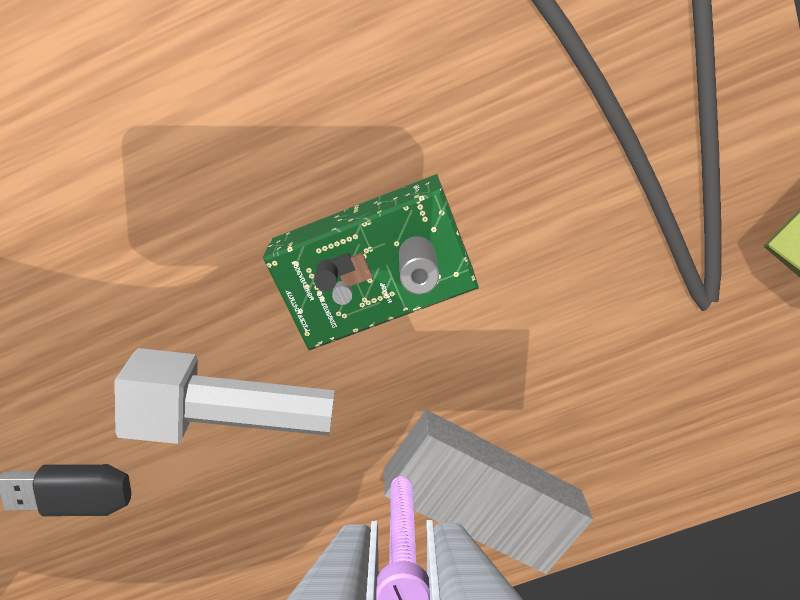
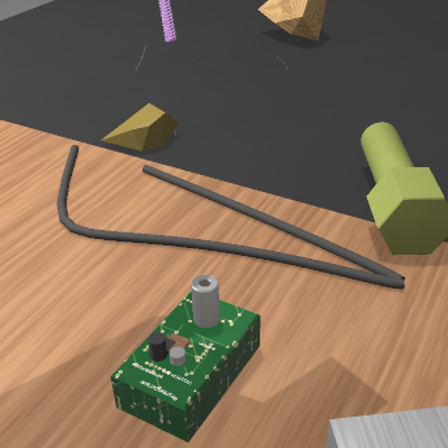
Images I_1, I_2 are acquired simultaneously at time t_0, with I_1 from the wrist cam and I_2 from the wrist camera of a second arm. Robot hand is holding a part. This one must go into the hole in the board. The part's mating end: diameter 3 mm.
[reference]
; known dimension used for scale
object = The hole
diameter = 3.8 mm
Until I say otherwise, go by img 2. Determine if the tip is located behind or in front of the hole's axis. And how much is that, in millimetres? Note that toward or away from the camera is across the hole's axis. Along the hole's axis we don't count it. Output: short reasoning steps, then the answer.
Img 2: tip at (171, 40), hole at (204, 282)
Img 1: tip at (401, 485), hole at (419, 276)
Let g be the gap along the axis, d the offset away from img 2's camera, and s the offset to the right in img 2
s ≈ -6.0 mm
In img 2 it looks 62.3 mm out along the axis: 0.77 g + 0.64 d + 0.01 s = 62.3
In img 1 it looks 27.5 mm out along the axis: 0.36 g - 0.7 d + 0.62 s = 27.5
Solving: g = 82.7 mm, d = -2.1 mm
Answer: in front, 2.1 mm
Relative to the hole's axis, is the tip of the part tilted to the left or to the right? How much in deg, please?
right, 6°
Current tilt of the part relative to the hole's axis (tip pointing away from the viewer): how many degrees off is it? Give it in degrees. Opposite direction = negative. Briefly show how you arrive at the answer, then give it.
If it were straight, the part would be seen about 71° from end-on
It's seen about 79° from end-on
Its tail end leans 79 - 71 = 8° away from the viewer, so its tip points toward the viewer
Answer: -8
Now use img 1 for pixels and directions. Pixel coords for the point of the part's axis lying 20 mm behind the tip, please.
(402, 571)
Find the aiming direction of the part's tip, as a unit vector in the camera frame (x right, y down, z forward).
[0.00, -0.22, 0.98]
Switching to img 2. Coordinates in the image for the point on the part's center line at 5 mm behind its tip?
(167, 19)
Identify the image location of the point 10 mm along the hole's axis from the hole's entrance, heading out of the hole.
(203, 259)
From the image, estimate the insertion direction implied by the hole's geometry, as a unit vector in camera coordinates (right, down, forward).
[0.01, 0.78, 0.63]
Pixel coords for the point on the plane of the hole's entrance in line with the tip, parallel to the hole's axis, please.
(187, 287)
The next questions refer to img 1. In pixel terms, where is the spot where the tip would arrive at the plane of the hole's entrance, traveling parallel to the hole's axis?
(394, 269)
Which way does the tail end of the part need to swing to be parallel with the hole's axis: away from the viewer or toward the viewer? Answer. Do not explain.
away
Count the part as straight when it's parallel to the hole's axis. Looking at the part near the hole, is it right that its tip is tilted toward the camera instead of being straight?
No
